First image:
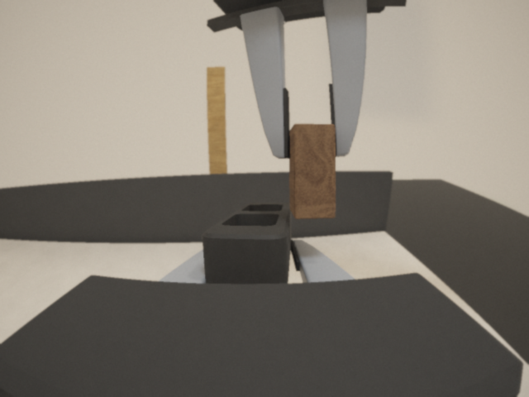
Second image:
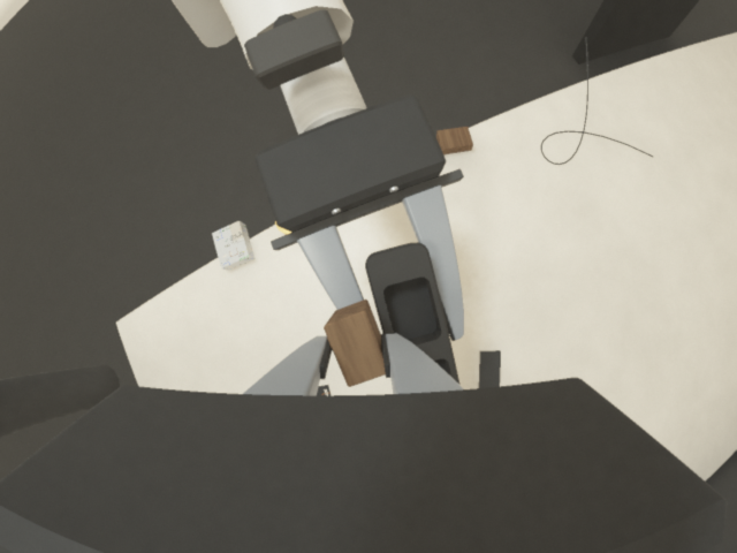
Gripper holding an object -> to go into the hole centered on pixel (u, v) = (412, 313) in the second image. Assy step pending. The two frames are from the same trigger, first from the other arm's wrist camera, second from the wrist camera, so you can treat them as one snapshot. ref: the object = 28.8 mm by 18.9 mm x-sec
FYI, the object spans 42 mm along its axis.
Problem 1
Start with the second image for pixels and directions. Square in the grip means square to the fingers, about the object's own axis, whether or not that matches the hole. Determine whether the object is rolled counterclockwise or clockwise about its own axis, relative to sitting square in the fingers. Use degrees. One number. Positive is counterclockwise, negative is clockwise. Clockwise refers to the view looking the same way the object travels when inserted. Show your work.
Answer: Across its leading end, its midline runs from (344, 335) to (376, 324)
Square in the fingers, that would run from (343, 330) to (377, 329)
So it's rolled about 19° counterclockwise
Final answer: +19
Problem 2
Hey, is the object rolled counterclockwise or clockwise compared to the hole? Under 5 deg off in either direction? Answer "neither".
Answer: Counterclockwise
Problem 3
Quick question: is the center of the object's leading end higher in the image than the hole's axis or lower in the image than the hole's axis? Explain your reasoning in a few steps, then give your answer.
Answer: Leading end at (360, 330), hole at (412, 313)
Gap along the axis ≈ 2.8 mm
Pushed straight in, it lands at (360, 328)
Its miss has a component of 15.7 px down in the image
Scale that way ≈ 1.84 px/mm
Offset = 15.7 / 1.84 = 8.5 mm
Final answer: Lower
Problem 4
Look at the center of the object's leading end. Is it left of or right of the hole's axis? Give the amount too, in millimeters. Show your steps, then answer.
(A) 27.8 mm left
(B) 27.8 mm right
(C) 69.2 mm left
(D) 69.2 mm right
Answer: Leading end at (360, 330), hole at (412, 313)
Gap along the axis ≈ 2.8 mm
Pushed straight in, it lands at (360, 328)
Its miss has a component of 52.3 px left
Scale that way ≈ 1.88 px/mm
Offset = 52.3 / 1.88 = 27.8 mm
Final answer: A
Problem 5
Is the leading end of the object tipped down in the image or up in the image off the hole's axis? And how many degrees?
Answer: Down, 1 deg
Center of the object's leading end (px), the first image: (310, 213)
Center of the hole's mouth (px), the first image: (252, 219)
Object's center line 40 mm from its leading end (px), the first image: (309, 132)
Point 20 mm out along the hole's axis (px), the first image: (252, 179)
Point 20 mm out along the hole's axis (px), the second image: (417, 320)
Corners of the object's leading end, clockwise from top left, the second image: (334, 311), (366, 299), (385, 348), (354, 359)
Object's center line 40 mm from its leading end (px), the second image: (356, 349)
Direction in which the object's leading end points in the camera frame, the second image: [0.02, -0.06, 1.00]
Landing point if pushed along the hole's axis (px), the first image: (310, 218)
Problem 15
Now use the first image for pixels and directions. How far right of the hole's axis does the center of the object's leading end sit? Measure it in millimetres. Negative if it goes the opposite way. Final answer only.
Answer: +29.0
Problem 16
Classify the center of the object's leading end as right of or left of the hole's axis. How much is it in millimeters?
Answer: Right, 29.0 mm
